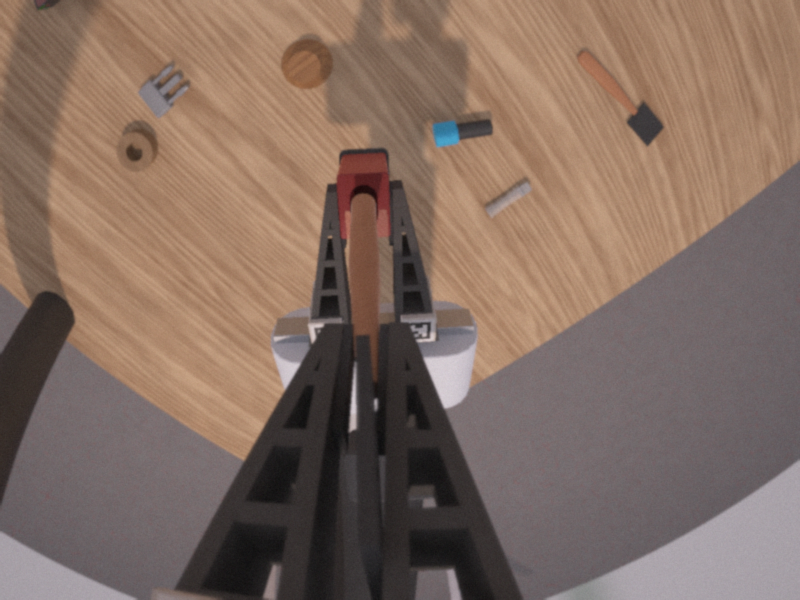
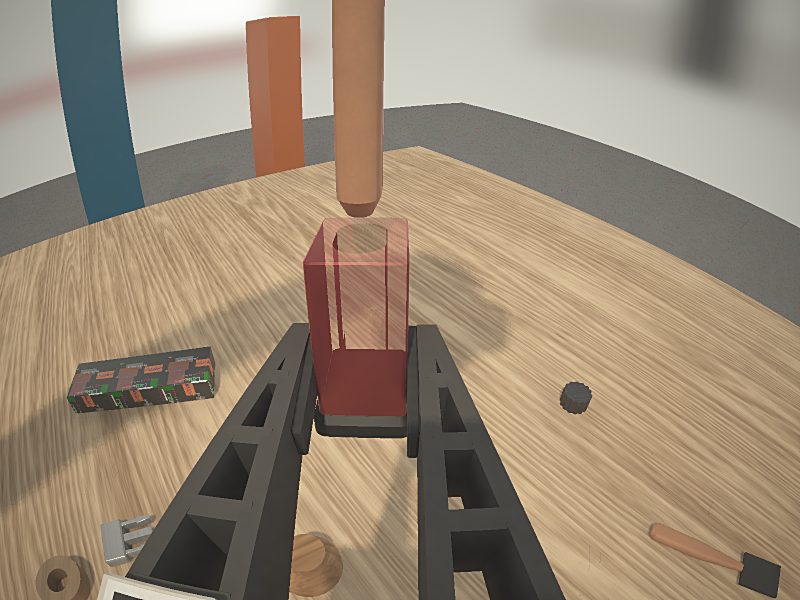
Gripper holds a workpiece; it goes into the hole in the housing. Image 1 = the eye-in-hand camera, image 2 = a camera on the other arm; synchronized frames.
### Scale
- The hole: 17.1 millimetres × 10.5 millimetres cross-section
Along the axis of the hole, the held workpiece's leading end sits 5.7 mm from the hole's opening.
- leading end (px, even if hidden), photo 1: (363, 208)
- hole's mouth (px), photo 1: (363, 206)
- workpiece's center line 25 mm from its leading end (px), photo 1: (364, 241)
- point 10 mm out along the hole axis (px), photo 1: (363, 215)
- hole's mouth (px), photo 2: (360, 237)
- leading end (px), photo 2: (360, 208)
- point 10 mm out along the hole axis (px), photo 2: (359, 188)
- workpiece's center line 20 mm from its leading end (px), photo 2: (359, 108)
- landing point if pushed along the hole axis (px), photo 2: (361, 235)
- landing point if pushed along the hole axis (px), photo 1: (363, 204)
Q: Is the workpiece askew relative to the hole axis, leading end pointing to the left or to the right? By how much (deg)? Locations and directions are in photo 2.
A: 0°
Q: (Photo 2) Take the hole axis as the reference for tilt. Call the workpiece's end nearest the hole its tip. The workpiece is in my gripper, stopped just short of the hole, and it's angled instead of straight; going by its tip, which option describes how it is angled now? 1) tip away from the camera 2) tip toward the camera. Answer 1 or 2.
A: 1
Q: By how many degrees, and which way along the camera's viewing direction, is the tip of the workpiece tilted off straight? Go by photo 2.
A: 5° away from the camera
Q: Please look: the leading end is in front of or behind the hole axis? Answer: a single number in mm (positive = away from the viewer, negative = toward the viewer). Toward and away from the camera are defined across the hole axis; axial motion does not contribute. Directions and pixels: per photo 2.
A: +1.0
